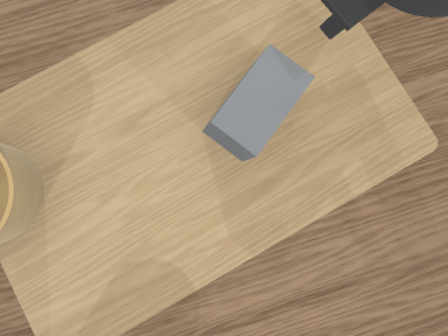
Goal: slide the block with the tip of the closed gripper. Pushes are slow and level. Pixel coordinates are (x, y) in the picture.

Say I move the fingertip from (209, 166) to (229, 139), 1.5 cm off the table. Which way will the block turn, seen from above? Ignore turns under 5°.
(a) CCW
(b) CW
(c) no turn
c
